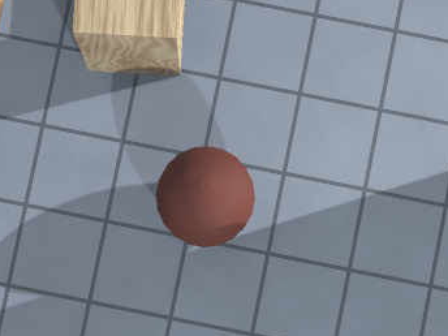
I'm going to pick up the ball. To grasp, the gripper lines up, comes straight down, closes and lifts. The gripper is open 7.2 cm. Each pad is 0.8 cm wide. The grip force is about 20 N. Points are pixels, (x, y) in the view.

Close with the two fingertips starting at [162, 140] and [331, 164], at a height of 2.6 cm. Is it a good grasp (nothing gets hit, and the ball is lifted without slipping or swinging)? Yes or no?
No
